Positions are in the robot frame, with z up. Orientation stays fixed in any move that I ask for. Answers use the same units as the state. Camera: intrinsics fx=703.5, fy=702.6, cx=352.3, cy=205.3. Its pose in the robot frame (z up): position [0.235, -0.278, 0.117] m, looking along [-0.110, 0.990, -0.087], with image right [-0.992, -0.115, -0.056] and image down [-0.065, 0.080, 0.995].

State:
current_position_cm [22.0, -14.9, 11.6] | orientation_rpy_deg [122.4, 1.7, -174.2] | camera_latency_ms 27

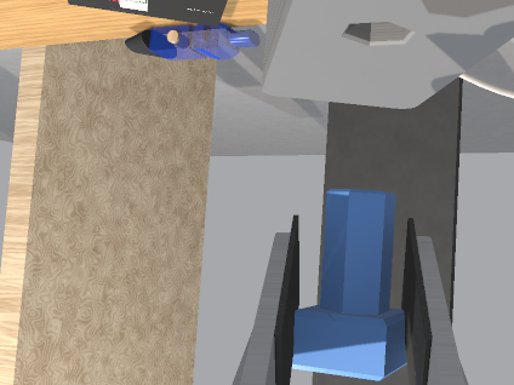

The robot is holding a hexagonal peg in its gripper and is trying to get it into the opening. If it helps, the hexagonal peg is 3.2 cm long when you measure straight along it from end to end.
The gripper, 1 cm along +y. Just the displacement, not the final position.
[0.0, 1.0, 0.0]

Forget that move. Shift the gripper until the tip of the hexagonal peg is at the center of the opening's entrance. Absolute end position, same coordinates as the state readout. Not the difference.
[21.8, -14.8, 8.7]
